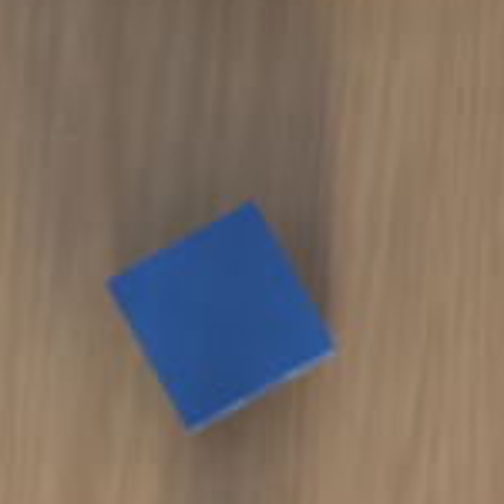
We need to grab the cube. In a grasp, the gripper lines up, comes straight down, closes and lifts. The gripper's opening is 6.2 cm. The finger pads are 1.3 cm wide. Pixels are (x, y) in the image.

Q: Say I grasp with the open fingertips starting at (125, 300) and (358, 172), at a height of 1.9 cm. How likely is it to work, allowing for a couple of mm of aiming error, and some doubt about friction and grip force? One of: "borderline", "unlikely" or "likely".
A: borderline
